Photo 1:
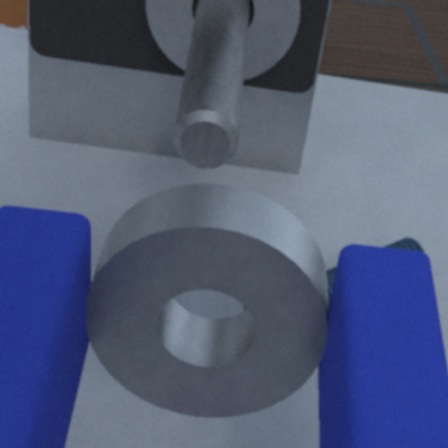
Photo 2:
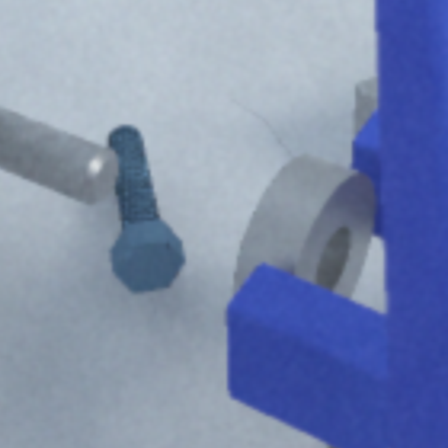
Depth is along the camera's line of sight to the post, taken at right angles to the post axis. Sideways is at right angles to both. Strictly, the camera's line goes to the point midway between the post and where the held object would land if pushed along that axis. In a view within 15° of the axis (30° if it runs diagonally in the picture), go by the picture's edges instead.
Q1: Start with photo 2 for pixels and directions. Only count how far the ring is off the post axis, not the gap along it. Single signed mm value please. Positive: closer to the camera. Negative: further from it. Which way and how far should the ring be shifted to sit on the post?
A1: 4
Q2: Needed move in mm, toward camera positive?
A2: 4 mm
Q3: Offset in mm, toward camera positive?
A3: -4 mm
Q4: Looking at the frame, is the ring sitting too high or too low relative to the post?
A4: Too high
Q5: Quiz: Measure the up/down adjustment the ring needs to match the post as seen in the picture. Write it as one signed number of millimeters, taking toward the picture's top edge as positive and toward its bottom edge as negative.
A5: -1 mm
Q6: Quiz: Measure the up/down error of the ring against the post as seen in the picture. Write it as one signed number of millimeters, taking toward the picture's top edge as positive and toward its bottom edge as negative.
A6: +1 mm
